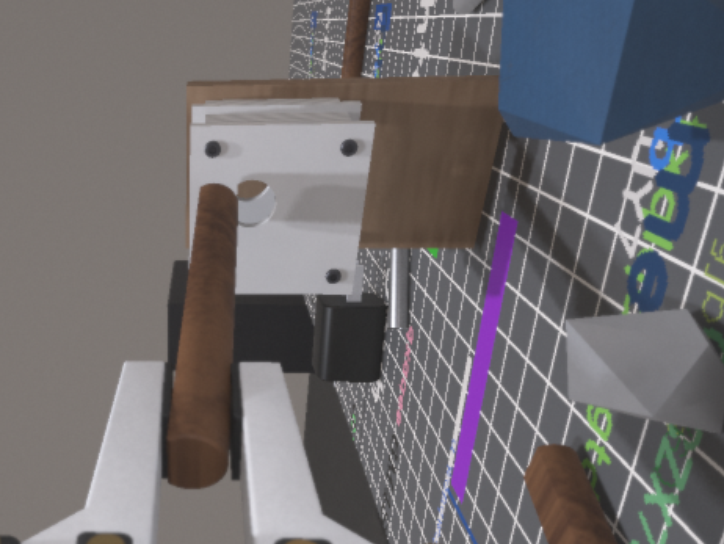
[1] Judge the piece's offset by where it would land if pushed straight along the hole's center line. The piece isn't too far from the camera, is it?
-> No, it isn't.
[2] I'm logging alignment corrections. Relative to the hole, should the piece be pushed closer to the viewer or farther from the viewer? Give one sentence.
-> It should be pushed farther from the viewer.
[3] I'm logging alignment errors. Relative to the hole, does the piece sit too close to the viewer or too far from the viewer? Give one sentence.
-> It sits too close to the viewer.
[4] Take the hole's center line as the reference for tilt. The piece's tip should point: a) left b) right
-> a
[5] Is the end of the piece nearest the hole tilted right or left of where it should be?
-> right
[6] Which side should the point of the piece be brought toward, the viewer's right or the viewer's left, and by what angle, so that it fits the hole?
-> The viewer's left, 3°
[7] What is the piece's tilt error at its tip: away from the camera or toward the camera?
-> The tip is off by 6° toward the camera.
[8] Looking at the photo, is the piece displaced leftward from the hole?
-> Yes
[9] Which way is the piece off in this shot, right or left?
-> It's off to the left.
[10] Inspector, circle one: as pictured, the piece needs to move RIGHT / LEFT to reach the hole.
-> Right
